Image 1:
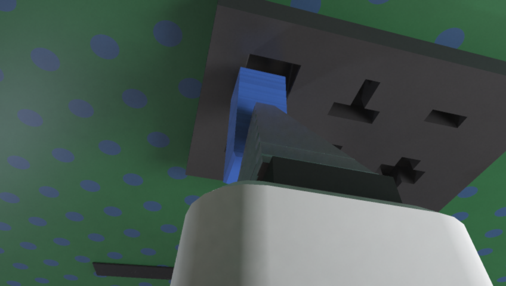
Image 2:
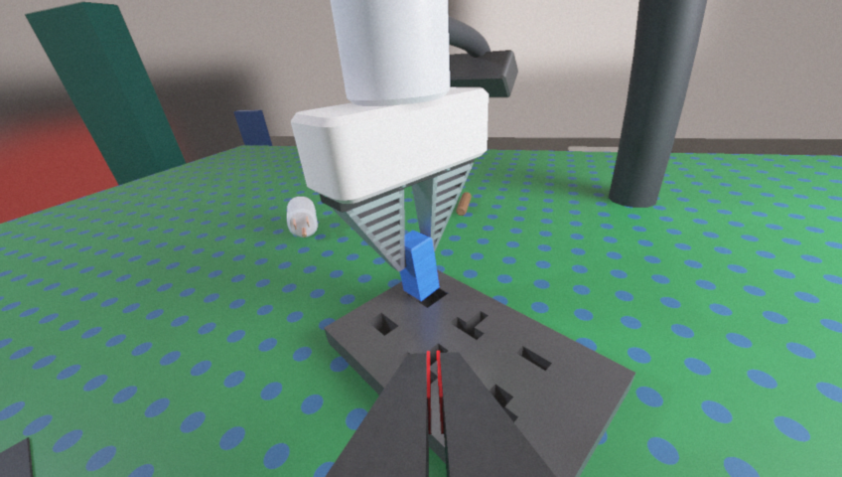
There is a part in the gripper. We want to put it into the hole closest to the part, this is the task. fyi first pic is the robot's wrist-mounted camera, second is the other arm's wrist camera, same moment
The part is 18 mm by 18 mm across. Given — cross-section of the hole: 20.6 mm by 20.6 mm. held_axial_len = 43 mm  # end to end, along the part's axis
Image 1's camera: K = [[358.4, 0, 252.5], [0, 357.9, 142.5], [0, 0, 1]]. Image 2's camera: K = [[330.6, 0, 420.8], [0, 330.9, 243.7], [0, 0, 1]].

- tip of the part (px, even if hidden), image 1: [257, 87]
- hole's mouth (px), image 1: [267, 81]
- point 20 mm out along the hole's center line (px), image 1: [269, 112]
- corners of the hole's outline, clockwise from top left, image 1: [249, 54], [299, 65], [284, 104], [238, 95]
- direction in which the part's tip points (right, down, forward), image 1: [0.03, -0.77, 0.64]
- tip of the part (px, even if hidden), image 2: [421, 289]
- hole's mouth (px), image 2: [427, 294]
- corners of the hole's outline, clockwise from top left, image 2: [407, 294], [427, 282], [448, 293], [427, 307]
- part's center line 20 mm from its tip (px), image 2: [417, 267]
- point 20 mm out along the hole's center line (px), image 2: [425, 271]
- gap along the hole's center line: 2.9 mm
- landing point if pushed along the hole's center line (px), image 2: [421, 293]
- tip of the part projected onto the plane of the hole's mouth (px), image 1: [257, 82]

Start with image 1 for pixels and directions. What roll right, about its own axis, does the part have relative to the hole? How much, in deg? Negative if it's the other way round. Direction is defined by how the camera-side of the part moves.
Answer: 0

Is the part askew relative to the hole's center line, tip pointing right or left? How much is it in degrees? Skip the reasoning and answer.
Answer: 2° right
